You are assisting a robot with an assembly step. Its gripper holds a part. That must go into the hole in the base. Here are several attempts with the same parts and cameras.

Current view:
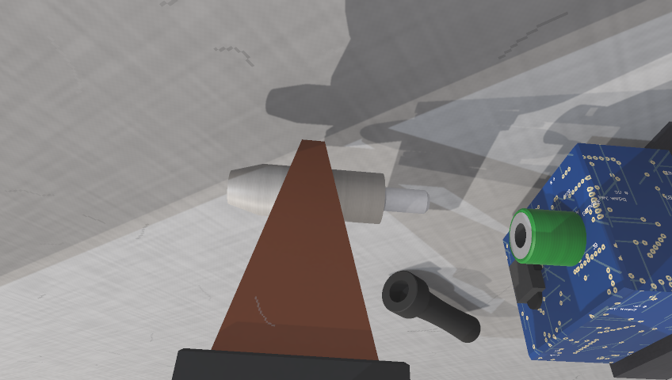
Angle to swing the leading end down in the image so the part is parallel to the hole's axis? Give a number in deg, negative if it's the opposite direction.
-0.5
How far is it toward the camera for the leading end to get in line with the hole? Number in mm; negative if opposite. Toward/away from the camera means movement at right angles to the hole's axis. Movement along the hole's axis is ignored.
1.1
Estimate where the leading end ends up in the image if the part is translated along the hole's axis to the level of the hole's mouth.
(519, 208)
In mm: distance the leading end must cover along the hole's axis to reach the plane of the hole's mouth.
22.0 mm

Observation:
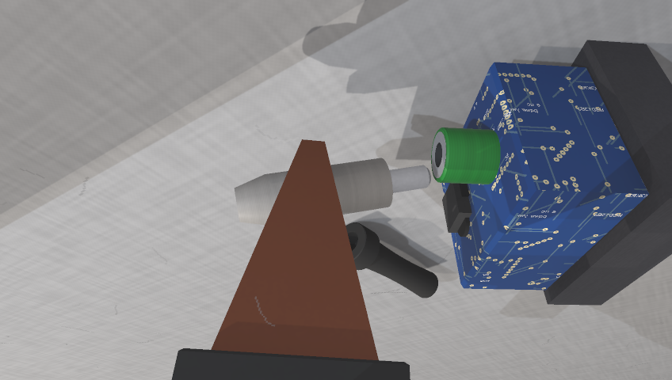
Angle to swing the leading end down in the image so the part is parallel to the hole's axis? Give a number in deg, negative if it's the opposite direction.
10.0
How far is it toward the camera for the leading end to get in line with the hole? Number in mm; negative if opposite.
3.5
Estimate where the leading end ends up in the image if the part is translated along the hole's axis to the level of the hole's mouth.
(433, 176)
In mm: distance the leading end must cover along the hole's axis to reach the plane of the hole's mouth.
1.3 mm

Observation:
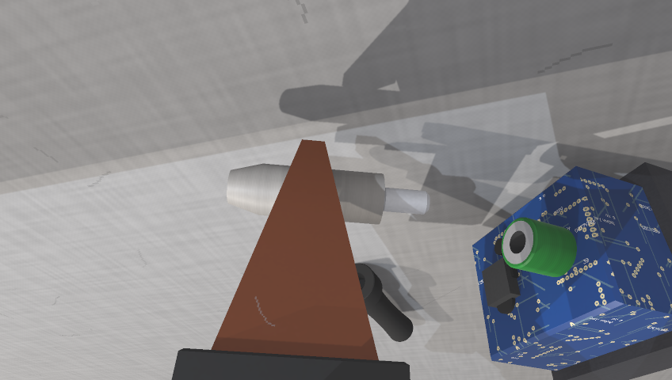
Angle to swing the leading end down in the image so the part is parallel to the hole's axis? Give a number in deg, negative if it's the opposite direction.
9.5
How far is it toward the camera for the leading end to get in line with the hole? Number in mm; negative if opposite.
0.5
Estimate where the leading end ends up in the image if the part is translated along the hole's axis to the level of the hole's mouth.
(520, 226)
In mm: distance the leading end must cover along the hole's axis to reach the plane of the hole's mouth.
26.1 mm

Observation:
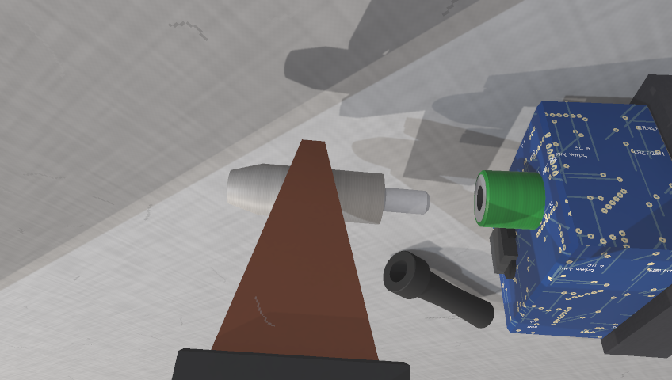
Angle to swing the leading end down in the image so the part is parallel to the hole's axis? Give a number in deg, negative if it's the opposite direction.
-1.9
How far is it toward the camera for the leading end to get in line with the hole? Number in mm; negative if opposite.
1.9
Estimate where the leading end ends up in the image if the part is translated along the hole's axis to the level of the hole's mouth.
(477, 205)
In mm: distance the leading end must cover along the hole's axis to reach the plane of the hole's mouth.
11.3 mm

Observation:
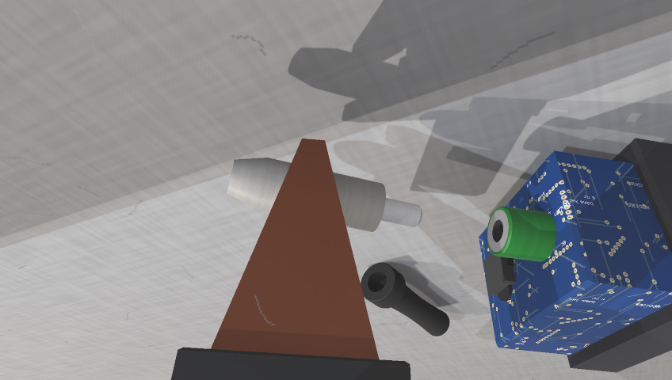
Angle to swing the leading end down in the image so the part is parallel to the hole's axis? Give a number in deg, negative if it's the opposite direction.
-3.9
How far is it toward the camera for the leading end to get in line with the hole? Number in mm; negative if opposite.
-3.7
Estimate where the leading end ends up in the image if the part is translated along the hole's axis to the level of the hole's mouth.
(505, 228)
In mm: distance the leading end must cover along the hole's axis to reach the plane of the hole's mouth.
22.2 mm

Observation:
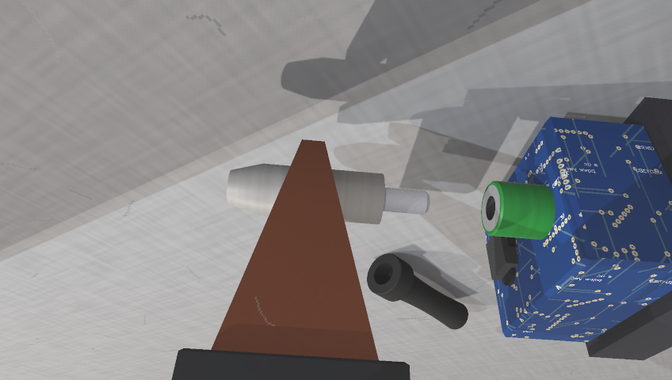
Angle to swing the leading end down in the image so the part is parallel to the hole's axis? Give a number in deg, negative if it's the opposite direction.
0.0
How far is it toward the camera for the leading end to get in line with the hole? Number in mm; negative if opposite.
0.0
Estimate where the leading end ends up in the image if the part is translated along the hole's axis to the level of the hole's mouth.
(490, 208)
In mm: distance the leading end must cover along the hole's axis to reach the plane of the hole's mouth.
14.8 mm

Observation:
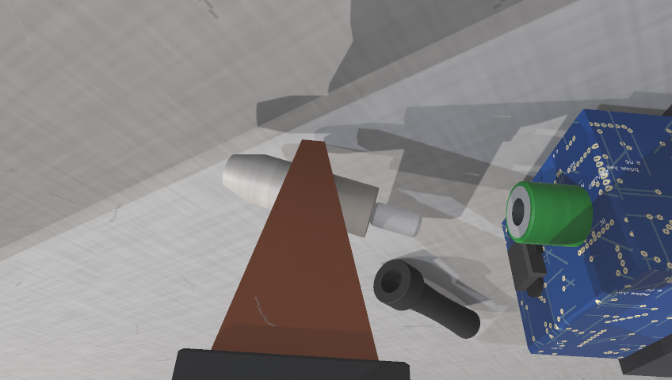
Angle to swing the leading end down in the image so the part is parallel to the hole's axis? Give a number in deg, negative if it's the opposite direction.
-12.4
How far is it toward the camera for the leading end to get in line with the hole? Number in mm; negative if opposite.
8.3
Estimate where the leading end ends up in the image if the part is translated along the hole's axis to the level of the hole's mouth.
(500, 232)
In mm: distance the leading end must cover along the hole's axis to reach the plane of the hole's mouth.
18.3 mm

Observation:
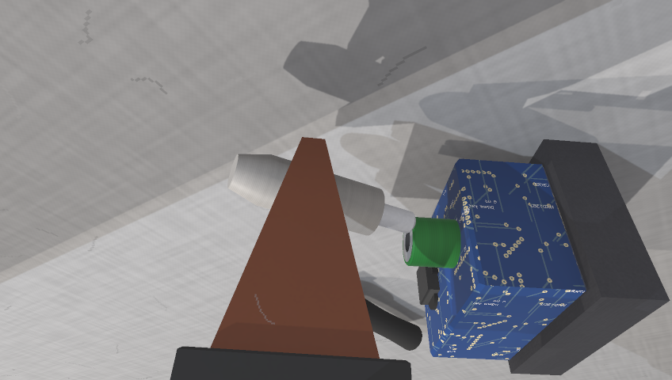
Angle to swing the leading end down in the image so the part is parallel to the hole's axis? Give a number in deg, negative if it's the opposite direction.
-11.0
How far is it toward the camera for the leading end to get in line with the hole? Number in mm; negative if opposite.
-7.0
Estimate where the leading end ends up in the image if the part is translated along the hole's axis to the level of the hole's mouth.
(414, 223)
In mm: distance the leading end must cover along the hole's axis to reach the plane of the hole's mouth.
0.8 mm
